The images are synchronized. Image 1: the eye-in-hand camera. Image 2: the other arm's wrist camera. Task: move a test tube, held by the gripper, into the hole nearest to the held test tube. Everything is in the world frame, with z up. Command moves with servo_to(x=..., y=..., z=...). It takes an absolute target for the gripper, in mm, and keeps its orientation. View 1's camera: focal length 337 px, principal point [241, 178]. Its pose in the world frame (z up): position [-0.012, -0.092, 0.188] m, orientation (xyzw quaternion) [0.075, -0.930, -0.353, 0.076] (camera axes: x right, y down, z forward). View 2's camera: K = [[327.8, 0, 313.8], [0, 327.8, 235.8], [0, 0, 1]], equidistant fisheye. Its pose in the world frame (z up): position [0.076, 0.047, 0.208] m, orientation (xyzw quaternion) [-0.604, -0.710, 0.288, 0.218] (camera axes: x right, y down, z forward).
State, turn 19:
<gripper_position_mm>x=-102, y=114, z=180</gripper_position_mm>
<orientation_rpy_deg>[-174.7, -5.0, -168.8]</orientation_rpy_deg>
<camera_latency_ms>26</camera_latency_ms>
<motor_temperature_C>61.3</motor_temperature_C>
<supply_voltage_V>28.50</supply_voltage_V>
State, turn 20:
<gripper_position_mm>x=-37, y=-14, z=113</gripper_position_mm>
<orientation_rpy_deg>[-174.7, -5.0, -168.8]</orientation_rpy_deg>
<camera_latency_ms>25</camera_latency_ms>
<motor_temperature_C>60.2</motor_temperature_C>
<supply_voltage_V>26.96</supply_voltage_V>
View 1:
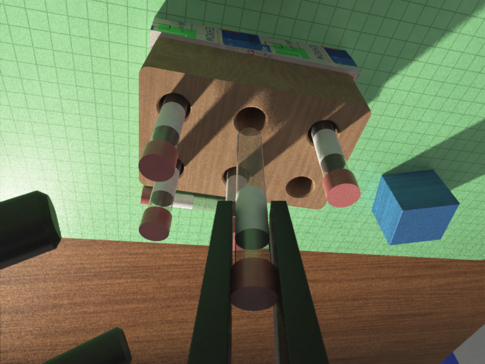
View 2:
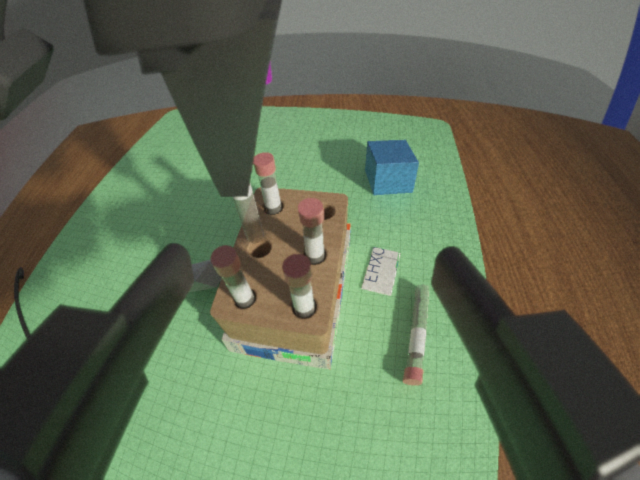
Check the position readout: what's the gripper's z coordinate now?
113
